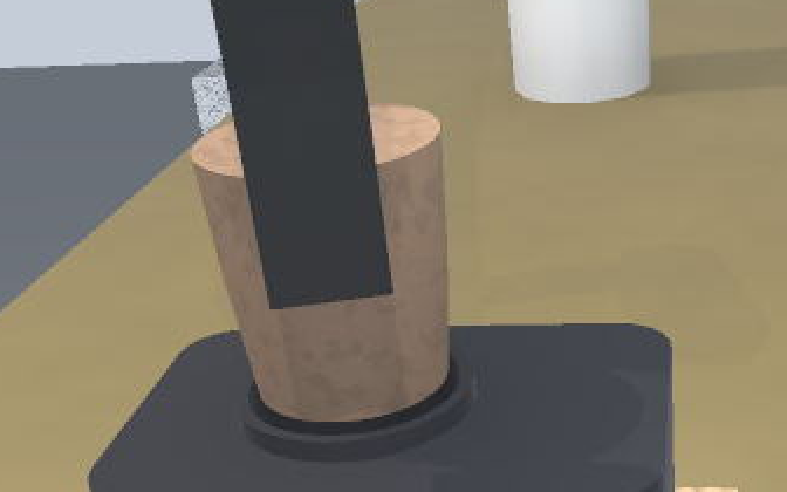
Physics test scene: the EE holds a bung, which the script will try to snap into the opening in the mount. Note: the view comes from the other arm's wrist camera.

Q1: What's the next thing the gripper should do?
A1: It's lined up and straight, so push it straight in.
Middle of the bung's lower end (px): (354, 376)
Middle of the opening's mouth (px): (355, 383)
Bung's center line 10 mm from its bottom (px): (343, 309)
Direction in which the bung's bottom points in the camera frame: [0.07, 0.85, 0.52]
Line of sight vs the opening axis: 64°
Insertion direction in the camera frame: [0.07, 0.85, 0.52]
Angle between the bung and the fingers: 0°
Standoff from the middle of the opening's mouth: 1 mm
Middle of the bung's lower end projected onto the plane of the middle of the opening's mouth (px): (355, 383)
